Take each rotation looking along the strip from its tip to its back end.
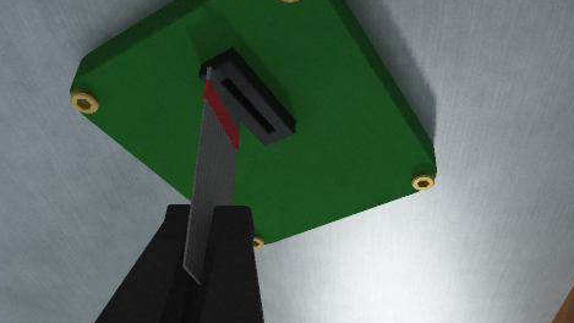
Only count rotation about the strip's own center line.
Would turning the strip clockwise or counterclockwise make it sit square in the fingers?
counterclockwise
